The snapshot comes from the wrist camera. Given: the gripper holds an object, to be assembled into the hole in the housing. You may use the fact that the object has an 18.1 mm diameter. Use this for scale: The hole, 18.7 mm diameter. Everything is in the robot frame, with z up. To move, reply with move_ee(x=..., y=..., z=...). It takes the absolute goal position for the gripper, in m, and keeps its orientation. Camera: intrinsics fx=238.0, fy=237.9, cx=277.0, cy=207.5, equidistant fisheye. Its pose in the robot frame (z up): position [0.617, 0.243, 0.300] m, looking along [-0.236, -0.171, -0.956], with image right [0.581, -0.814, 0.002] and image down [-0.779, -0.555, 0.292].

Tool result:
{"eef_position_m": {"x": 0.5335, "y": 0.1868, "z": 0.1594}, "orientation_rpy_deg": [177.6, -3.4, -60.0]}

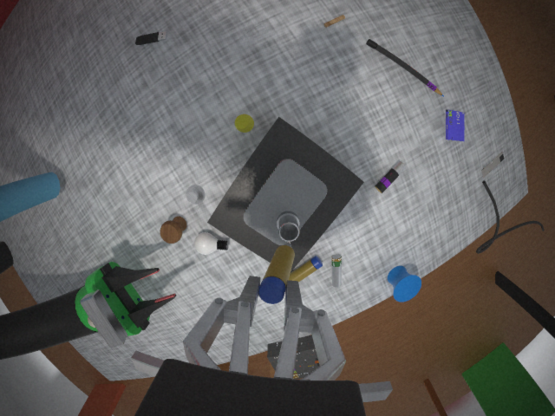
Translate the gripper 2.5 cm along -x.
move_ee(x=0.5085, y=0.1868, z=0.1594)
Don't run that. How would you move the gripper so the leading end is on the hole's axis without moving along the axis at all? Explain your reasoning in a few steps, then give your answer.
Now at {"x": 0.5335, "y": 0.1868, "z": 0.1594}
Move by {"x": 0.0078, "y": 0.0055, "z": 0.0000}
x: 0.5335 + 0.0078 = 0.5413
y: 0.1868 + 0.0055 = 0.1923
z: 0.1594 + 0.0000 = 0.1594
Answer: move_ee(x=0.5413, y=0.1923, z=0.1594)
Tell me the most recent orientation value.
[177.6, -3.4, -60.0]
